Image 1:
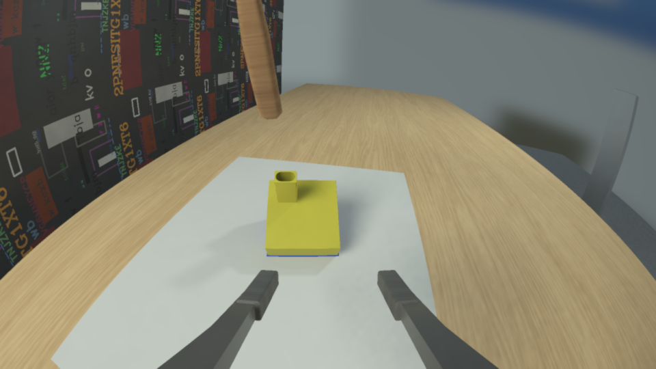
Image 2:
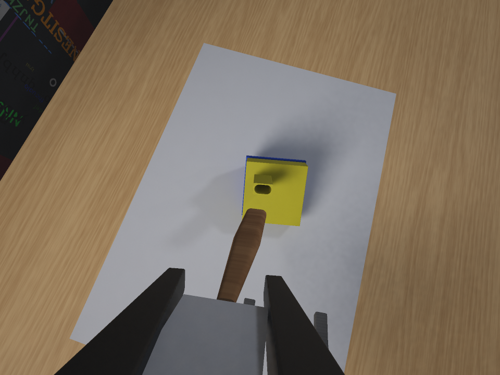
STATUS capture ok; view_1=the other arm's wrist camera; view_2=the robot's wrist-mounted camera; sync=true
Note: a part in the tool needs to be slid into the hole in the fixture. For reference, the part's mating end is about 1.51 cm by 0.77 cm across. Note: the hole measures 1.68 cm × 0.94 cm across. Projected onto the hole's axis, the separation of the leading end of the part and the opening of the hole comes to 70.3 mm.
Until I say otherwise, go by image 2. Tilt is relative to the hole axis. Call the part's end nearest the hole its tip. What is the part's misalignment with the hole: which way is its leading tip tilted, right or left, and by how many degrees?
Right, 5 degrees
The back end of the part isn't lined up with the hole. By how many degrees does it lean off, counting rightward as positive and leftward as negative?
-5°
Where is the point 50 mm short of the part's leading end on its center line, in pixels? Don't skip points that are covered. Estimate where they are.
(248, 237)
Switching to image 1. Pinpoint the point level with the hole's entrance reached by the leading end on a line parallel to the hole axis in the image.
(278, 174)
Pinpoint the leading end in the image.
(271, 116)
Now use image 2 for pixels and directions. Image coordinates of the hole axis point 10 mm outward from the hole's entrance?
(263, 192)
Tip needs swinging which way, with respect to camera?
Toward the camera.
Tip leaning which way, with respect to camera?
Away from the camera.
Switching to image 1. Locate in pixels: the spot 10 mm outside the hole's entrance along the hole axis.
(284, 170)
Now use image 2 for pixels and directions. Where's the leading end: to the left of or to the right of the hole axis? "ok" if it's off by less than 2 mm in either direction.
left
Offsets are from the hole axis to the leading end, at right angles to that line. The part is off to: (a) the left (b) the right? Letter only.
a
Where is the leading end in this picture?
(256, 212)
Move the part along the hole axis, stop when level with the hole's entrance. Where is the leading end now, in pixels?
(257, 187)
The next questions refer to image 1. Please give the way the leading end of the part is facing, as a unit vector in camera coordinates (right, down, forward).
[0.02, 0.55, 0.83]
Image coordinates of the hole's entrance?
(285, 176)
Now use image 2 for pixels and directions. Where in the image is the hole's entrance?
(262, 189)
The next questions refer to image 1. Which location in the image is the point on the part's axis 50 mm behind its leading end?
(257, 48)
